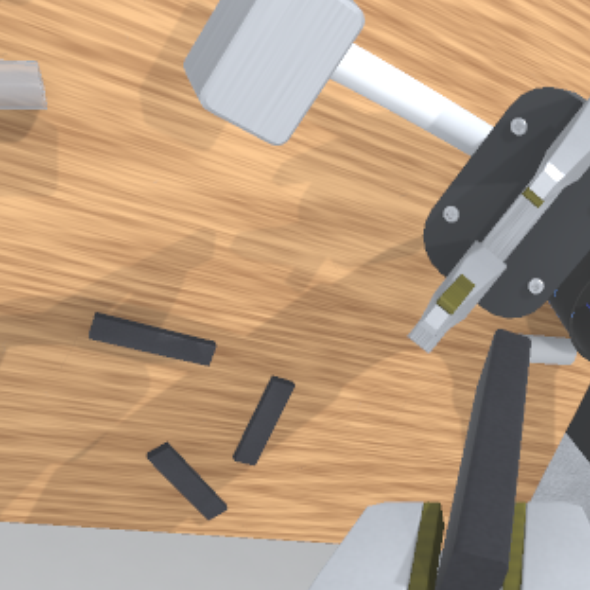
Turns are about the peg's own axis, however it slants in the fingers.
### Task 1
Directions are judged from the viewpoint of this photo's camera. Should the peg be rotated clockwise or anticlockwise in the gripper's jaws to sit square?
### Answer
anticlockwise
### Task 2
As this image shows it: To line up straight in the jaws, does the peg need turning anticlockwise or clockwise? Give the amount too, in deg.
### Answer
19° anticlockwise
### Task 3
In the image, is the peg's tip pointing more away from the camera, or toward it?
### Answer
away
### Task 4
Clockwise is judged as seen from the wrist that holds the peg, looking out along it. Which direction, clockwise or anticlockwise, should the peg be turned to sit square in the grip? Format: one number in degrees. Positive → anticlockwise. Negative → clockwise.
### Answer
19
